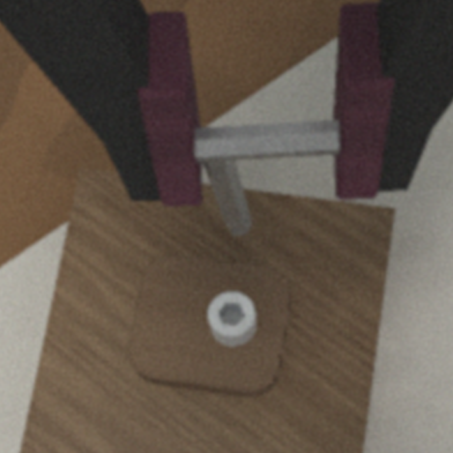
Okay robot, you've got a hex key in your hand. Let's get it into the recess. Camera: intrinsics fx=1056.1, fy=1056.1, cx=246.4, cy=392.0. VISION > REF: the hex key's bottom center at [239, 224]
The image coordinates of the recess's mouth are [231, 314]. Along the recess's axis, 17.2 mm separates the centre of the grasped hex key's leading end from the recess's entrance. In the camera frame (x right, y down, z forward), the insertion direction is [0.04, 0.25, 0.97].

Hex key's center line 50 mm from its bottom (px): [216, 153]
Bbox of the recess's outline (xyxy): [218, 302, 244, 326]
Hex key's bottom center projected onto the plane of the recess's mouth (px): [242, 255]
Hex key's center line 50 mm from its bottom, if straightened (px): [224, 99]
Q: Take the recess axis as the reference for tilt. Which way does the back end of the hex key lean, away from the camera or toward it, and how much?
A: Toward the camera, 10 degrees.
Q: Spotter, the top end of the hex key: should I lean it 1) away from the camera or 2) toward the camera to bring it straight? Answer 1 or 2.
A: 1
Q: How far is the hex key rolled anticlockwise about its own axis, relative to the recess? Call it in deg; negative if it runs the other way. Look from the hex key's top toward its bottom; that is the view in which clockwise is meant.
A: +11
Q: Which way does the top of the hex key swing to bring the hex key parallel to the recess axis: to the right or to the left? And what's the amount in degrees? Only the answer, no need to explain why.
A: Right, 3 degrees
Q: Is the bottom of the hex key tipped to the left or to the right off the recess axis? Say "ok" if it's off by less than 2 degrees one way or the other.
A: Right
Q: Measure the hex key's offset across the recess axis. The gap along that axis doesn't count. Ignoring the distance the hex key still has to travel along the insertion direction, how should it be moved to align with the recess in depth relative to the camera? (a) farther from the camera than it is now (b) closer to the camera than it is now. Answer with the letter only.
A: b
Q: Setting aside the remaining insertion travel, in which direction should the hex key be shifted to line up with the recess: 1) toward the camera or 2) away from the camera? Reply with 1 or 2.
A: 1
